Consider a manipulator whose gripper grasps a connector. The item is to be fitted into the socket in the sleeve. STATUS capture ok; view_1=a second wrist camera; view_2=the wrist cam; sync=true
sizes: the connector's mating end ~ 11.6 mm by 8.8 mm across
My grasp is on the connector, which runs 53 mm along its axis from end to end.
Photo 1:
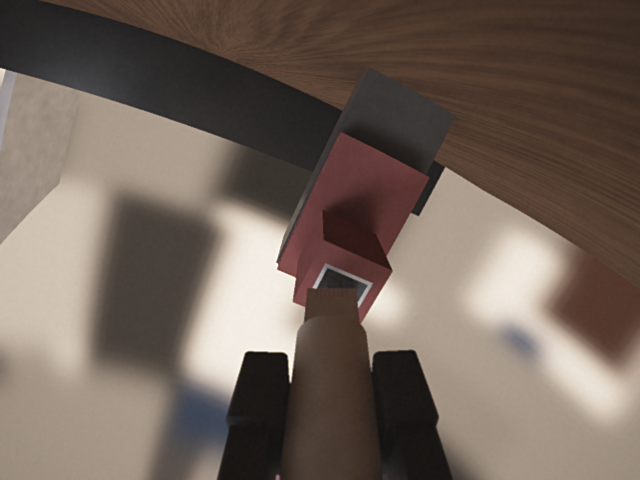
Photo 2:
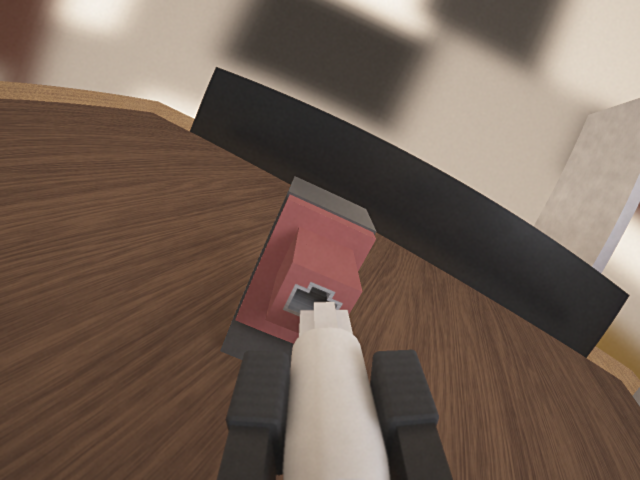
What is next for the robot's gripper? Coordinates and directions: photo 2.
Tilt the connector's rear end 5° away from the viewer, pivoting on its tip. Roll it 25° clockwise, as seen from its rear end. Shift the connector 3.0 mm to the left. Then slide it straight in.
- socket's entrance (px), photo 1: (342, 287)
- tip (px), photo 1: (331, 299)
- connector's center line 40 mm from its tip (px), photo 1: (331, 441)
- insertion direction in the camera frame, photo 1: [0.00, -0.34, 0.94]
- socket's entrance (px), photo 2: (312, 306)
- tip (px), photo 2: (323, 321)
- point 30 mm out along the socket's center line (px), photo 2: (309, 383)
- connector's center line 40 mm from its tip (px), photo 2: (333, 439)
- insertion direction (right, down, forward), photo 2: [0.00, -0.34, 0.94]
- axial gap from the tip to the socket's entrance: 6.9 mm
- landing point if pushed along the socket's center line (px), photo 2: (323, 307)
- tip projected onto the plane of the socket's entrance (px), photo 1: (330, 286)
